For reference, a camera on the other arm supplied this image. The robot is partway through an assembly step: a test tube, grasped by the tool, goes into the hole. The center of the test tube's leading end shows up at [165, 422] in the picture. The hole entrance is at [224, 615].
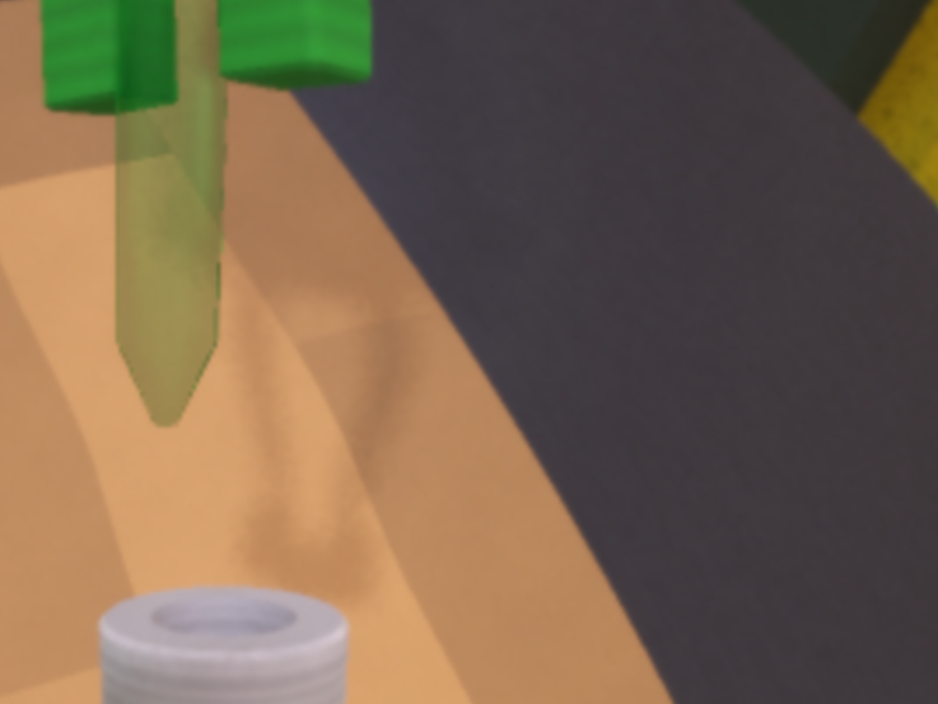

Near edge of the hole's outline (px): [226, 636]
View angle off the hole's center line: 74°
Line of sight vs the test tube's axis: 67°
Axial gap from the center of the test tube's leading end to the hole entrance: 11.4 mm
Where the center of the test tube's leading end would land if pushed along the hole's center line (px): [166, 554]
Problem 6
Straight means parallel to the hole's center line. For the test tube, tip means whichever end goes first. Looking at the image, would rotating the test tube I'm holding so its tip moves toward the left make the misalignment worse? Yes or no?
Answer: Yes
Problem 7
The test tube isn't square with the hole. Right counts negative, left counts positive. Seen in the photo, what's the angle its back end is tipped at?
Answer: -2°
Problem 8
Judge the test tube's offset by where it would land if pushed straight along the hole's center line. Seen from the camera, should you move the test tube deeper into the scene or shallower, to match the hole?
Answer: Shallower
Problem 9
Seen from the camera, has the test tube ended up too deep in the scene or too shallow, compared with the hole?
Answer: Too deep
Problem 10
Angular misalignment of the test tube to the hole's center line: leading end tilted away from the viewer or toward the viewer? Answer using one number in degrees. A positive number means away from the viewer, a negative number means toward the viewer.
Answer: 16
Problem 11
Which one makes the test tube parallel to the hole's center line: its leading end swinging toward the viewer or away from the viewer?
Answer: Toward
